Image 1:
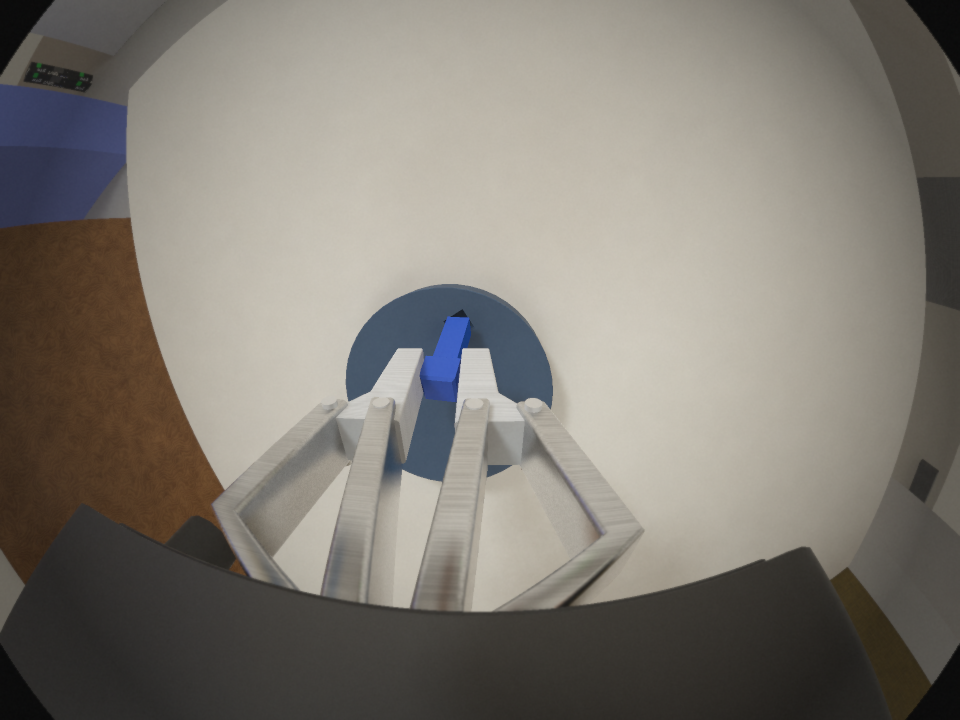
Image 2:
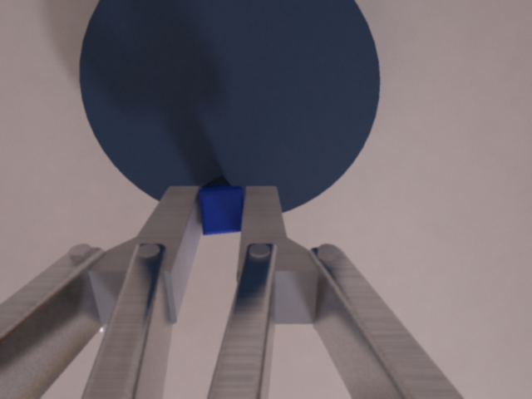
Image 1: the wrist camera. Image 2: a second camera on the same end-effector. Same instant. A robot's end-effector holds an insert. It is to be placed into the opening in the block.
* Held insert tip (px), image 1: (459, 325)
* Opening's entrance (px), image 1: (459, 324)
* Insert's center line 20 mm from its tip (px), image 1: (448, 359)
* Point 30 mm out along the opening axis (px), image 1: (450, 341)
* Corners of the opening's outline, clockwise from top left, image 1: (443, 321), (462, 309), (475, 328), (456, 340)
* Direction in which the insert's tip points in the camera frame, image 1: [0.17, -0.71, 0.69]
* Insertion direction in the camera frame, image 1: [0.05, -0.29, 0.96]
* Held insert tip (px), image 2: (217, 196)
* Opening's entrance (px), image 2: (219, 189)
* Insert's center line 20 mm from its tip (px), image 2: (220, 204)
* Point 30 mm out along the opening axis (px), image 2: (215, 243)
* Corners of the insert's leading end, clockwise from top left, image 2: (204, 185), (228, 183), (230, 207), (206, 209)
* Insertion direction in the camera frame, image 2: [-0.05, -0.60, 0.80]
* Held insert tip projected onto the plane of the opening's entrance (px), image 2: (218, 190)
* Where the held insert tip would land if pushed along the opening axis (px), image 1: (460, 323)
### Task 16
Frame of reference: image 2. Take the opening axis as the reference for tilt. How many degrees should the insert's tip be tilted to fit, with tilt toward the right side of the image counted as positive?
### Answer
3°
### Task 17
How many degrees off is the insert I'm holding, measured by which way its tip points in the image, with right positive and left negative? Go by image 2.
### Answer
-3°
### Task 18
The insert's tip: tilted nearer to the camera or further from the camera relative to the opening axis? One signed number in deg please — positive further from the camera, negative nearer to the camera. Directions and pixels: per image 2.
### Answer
29
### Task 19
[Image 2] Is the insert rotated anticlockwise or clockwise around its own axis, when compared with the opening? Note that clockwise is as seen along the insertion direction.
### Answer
Clockwise
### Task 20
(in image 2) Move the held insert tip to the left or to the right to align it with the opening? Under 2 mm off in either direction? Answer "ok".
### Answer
ok
